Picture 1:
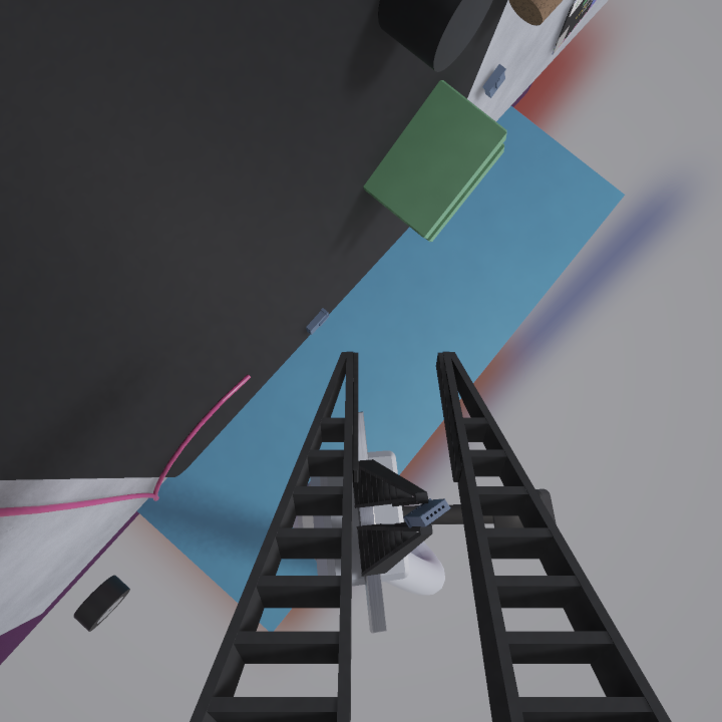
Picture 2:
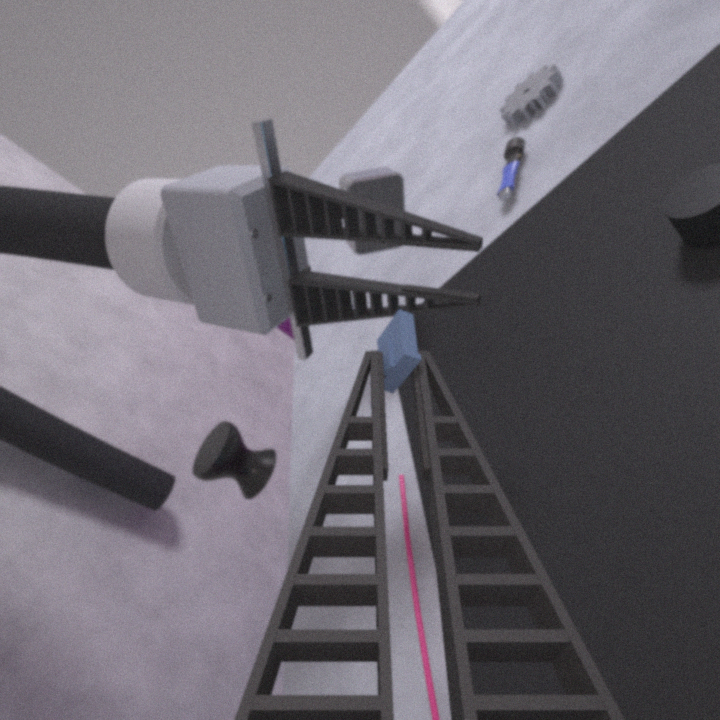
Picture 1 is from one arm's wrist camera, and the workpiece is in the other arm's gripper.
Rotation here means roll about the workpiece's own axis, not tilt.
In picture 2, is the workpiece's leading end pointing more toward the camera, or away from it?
away
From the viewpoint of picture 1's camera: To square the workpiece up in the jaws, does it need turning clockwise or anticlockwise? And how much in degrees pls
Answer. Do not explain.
27° clockwise
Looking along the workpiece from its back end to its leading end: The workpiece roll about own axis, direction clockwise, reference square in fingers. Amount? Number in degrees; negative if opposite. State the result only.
27
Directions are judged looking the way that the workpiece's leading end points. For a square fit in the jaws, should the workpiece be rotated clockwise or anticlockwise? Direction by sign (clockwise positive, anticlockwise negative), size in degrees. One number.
-27
